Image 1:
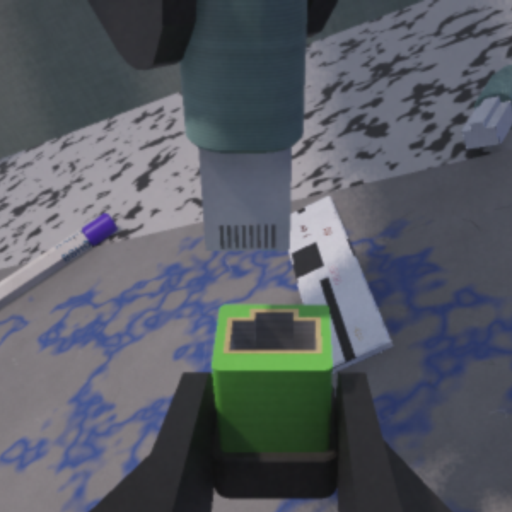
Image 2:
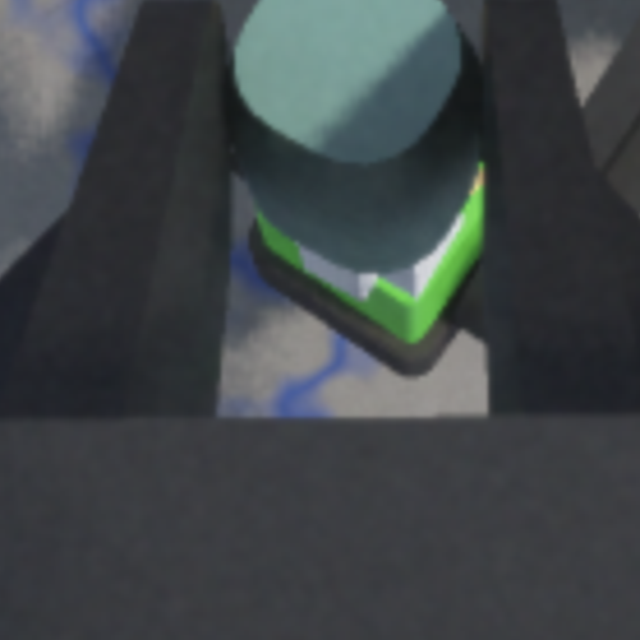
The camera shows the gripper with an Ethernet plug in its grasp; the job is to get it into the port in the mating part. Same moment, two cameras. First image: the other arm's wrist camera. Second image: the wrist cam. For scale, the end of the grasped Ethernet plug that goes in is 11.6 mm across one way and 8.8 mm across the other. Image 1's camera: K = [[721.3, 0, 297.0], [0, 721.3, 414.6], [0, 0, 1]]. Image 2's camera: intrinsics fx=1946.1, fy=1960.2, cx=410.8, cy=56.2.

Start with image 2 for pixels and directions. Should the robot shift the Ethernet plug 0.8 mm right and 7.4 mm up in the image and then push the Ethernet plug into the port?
No. Roll the Ethernet plug 4° clockwise, as seen from its back end. Then make that move, and guide it straight in.
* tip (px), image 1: (247, 239)
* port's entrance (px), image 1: (273, 335)
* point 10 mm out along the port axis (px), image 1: (271, 275)
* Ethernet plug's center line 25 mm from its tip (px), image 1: (242, 47)
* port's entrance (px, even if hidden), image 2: (385, 170)
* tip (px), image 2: (372, 223)
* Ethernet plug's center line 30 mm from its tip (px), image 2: (353, 91)
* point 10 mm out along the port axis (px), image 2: (383, 134)
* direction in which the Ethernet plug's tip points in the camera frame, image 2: [0.02, 0.34, 0.94]
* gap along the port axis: 11.8 mm
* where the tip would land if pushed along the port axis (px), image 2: (375, 260)
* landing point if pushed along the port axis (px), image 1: (251, 309)
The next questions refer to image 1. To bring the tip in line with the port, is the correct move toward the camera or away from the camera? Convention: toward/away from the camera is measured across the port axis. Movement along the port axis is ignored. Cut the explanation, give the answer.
toward
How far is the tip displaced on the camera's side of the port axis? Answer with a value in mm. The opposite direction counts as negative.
-6.7
